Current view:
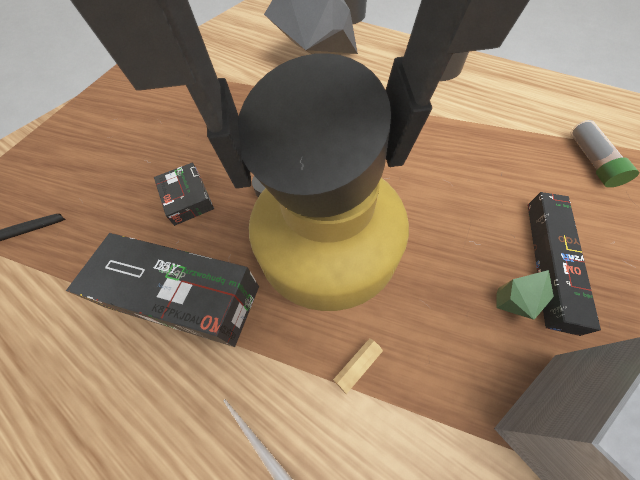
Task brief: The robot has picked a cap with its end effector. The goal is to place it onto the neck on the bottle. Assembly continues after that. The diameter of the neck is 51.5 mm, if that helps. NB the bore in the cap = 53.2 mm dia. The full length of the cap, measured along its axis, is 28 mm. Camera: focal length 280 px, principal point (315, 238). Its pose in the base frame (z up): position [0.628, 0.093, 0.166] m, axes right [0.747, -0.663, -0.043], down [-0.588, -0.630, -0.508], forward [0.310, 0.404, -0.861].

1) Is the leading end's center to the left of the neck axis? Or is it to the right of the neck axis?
Left

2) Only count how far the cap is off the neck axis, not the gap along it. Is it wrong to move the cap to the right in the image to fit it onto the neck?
No

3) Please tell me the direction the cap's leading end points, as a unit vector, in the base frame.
[0.31, 0.14, -0.94]

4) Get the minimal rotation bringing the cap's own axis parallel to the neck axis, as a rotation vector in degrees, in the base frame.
[-8, 18, 0]

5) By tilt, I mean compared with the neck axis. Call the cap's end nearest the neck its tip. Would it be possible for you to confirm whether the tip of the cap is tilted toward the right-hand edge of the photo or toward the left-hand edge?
It is tilted toward the right-hand edge.

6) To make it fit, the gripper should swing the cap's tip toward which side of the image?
Left

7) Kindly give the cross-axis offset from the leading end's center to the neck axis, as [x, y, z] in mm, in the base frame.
[1.2, -2.0, 0.0]

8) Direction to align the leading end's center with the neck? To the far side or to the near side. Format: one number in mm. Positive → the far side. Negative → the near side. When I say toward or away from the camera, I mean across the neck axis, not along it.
-1

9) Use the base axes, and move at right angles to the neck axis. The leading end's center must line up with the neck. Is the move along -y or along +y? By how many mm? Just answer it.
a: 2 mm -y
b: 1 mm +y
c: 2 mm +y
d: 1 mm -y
a

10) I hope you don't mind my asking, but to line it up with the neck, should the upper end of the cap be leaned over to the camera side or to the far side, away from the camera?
Far side

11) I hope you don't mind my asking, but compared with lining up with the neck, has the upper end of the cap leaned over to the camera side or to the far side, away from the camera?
Camera side
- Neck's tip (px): (327, 179)
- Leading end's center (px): (322, 158)
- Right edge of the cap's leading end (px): (385, 151)
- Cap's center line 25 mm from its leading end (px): (311, 125)
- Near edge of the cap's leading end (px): (326, 217)
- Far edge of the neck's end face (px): (326, 145)
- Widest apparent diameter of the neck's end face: 100 px
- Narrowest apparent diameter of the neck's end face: 75 px
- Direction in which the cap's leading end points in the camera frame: [0.18, 0.20, 0.96]
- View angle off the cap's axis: 29.3°
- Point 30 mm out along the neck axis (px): (326, 128)
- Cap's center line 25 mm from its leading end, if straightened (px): (320, 108)
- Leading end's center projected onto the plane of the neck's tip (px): (322, 178)
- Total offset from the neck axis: 2 mm
